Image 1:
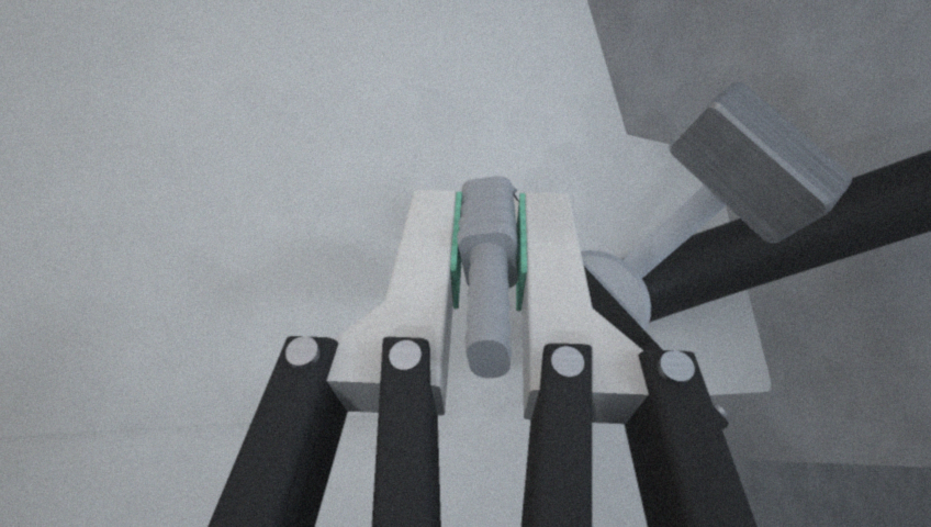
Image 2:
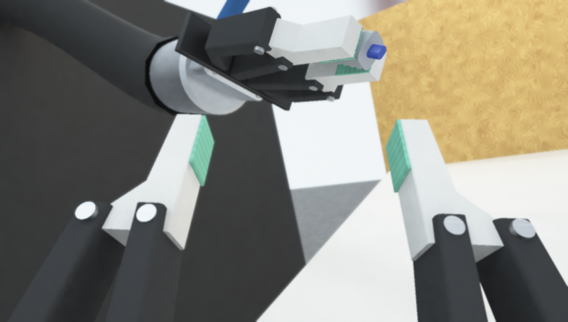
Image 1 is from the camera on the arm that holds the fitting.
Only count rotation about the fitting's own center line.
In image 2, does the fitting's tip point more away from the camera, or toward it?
Toward
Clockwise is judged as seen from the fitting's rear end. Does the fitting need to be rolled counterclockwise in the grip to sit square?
No
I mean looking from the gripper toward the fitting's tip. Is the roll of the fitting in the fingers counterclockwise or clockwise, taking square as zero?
Counterclockwise
